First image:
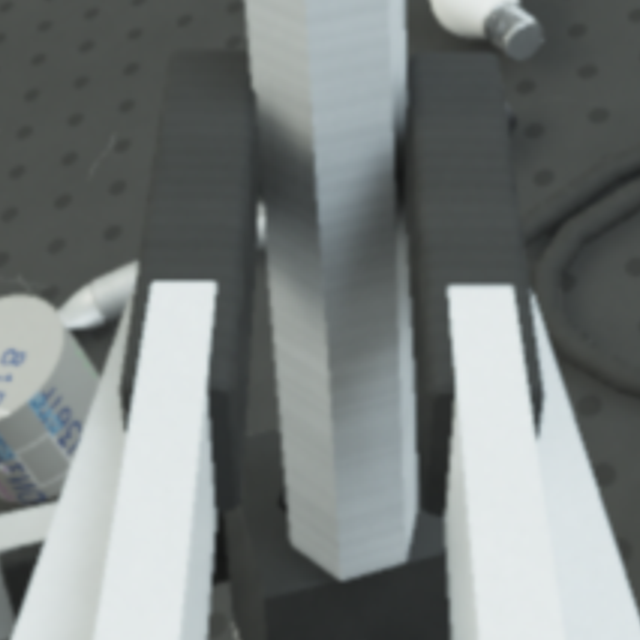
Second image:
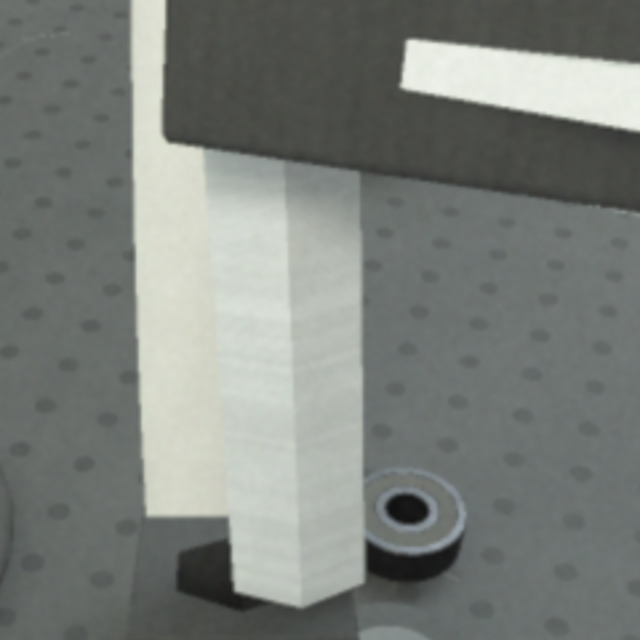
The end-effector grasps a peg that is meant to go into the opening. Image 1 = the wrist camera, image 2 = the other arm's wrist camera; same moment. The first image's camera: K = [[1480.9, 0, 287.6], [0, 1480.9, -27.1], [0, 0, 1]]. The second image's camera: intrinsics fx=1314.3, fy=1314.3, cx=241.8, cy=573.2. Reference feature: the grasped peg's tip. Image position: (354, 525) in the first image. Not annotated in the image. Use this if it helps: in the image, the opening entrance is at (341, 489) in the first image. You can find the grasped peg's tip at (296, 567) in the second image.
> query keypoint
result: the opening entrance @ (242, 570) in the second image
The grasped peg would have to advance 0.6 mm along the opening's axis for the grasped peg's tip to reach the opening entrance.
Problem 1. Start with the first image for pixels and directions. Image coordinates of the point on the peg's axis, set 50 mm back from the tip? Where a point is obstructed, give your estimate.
(336, 181)

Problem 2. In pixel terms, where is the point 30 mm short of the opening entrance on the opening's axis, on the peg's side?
(338, 307)

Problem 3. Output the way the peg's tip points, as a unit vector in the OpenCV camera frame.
[0.06, 0.88, 0.48]

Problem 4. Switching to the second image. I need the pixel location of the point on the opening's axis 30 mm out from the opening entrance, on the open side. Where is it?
(242, 301)

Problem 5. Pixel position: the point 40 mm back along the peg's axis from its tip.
(281, 192)

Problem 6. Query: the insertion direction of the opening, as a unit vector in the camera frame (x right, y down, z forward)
[0.00, 0.85, 0.52]

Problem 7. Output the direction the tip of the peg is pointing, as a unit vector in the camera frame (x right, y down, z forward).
[0.06, 0.85, 0.53]

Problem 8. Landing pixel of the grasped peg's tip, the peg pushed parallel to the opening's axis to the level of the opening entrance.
(296, 571)

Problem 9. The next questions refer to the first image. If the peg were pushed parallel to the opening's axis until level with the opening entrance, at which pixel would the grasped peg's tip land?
(354, 528)

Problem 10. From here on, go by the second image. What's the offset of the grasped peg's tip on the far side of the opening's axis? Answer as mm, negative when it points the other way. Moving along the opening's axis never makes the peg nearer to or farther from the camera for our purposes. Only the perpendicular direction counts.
-0.1

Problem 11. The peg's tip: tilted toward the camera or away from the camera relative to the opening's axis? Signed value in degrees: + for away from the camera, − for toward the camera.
1

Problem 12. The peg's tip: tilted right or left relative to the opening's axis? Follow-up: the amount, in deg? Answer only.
right, 3 degrees

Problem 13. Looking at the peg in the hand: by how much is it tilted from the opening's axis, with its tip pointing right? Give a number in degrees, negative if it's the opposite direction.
3

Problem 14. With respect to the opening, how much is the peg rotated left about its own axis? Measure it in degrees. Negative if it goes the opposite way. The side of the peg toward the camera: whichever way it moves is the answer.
-2
